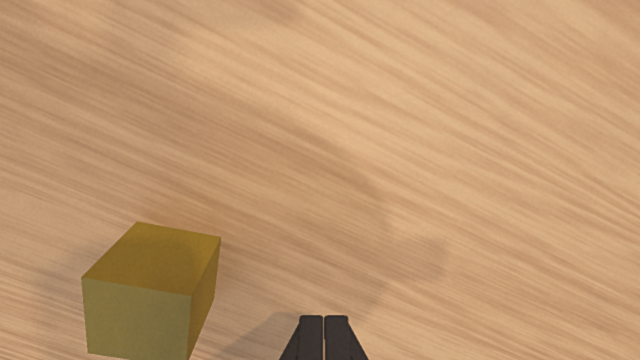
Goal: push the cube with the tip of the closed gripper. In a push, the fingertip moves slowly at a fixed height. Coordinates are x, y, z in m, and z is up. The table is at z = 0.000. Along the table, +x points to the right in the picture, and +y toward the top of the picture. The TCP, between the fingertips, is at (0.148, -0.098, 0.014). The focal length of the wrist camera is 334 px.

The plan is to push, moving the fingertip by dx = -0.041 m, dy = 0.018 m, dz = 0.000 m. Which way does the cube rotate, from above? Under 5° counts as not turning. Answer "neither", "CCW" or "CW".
CCW
